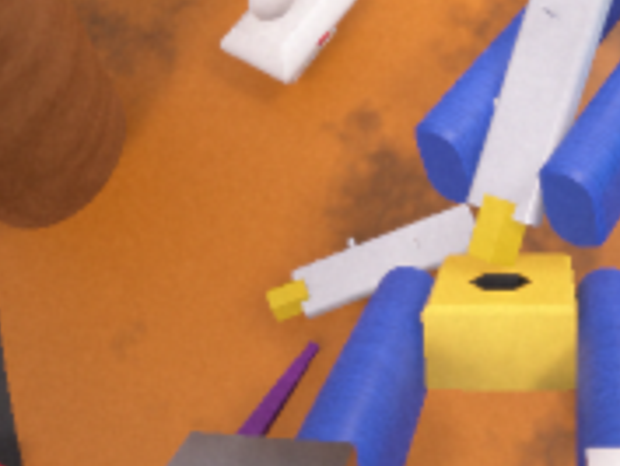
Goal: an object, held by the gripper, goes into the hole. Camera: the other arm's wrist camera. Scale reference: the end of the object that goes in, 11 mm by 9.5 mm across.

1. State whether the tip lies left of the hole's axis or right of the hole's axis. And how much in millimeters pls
Left, 2.0 mm

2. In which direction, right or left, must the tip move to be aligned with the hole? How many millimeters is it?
Right, 2.0 mm

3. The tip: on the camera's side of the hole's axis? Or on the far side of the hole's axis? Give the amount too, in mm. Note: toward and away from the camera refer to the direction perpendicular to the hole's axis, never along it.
Unclear from this view: probably between 2.0 mm to the camera's side and 8.0 mm to the far side. I'd look again from closer, or from another side.

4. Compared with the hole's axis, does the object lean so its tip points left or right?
Left

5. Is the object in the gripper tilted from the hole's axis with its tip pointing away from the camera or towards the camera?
Towards

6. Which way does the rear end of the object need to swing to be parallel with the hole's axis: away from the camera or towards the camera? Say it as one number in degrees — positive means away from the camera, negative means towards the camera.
-7
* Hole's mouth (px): [500, 281]
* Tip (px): [489, 258]
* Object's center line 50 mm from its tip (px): [564, 16]
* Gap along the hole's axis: 3.1 mm
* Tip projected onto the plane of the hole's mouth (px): [490, 273]
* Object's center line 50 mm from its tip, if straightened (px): [487, 2]
